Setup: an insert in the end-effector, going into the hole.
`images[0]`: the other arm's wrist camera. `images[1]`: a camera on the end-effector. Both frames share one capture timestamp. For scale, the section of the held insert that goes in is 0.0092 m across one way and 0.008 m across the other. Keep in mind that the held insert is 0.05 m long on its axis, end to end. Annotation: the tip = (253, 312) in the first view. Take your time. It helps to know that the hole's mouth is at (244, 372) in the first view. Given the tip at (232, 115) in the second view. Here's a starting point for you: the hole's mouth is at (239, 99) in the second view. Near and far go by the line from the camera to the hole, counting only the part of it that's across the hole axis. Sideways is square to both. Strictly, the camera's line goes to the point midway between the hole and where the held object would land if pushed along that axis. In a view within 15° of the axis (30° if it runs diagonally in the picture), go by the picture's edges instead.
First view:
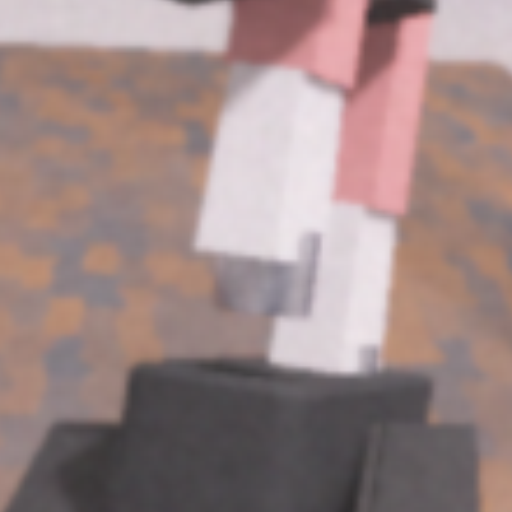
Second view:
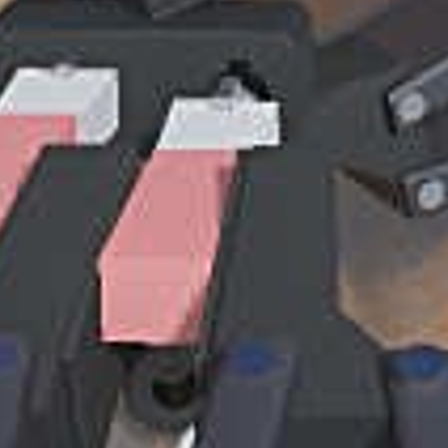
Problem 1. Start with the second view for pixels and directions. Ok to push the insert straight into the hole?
Yes. It's lined up and straight, so push it straight in.
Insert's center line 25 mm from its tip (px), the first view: (293, 49)
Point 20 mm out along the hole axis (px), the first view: (276, 160)
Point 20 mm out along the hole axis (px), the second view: (215, 158)
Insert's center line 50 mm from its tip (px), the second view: (157, 300)
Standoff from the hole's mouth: 5.6 mm
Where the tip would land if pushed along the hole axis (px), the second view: (239, 99)
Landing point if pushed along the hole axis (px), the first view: (243, 372)
